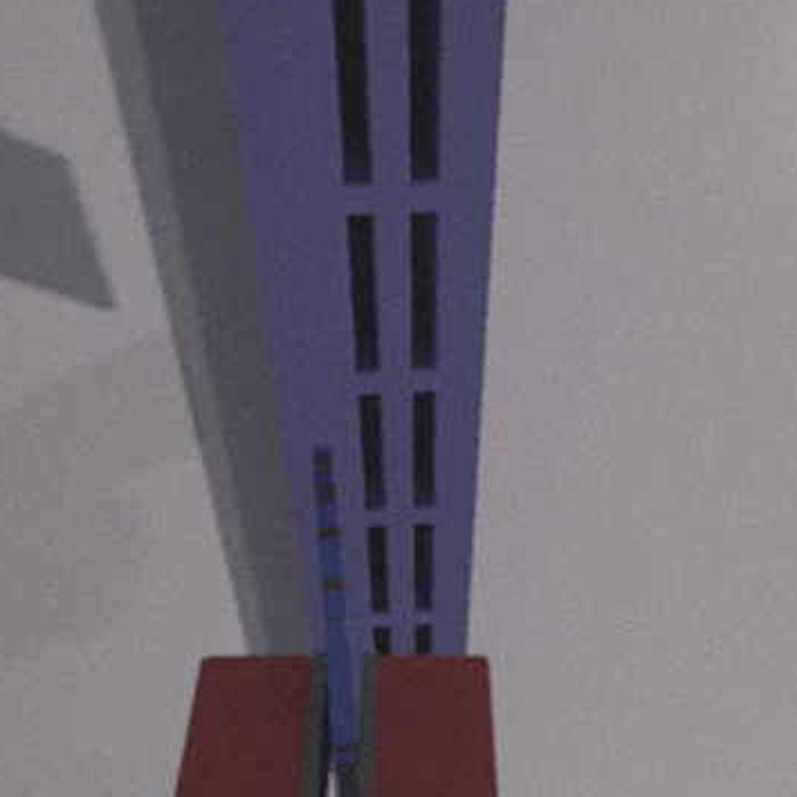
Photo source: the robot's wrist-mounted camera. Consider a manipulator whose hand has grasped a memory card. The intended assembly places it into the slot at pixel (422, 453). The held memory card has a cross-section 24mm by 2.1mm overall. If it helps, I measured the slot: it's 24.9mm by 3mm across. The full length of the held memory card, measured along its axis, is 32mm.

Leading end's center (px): [328, 505]
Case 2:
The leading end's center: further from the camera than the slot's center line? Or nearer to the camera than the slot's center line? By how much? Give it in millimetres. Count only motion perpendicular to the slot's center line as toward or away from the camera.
9.0 mm nearer
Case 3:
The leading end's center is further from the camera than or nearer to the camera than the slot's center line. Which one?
Nearer
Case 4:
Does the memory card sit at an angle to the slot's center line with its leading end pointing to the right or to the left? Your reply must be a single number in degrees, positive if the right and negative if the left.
-5
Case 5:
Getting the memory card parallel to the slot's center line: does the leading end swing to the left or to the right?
Right
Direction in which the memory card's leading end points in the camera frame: [-0.14, -0.66, 0.74]
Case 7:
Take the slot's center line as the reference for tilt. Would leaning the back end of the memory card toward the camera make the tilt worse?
No
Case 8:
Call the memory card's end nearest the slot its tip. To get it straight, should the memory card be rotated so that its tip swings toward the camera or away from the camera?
Away from the camera
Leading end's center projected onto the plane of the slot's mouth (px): [329, 414]
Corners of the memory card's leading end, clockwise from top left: [312, 445], [330, 443], [342, 557], [325, 559]
